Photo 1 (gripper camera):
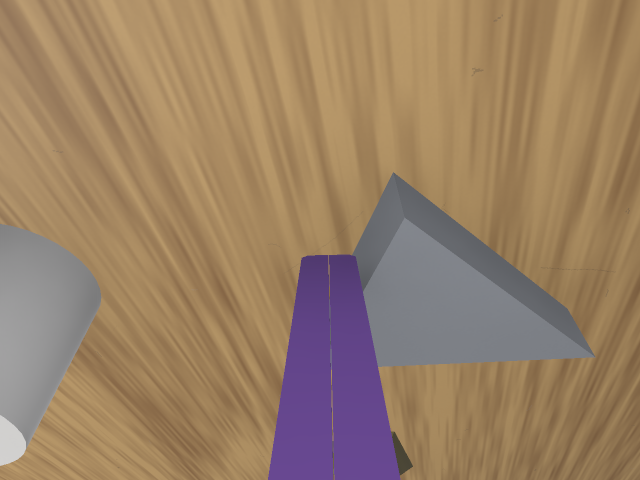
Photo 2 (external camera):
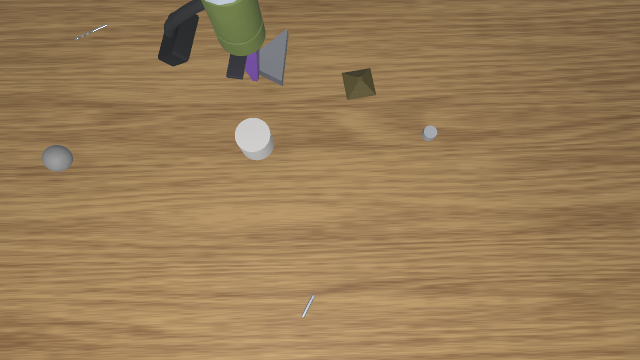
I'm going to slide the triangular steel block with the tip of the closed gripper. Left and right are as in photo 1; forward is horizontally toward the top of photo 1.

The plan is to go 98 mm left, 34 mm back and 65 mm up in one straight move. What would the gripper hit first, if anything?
Nothing
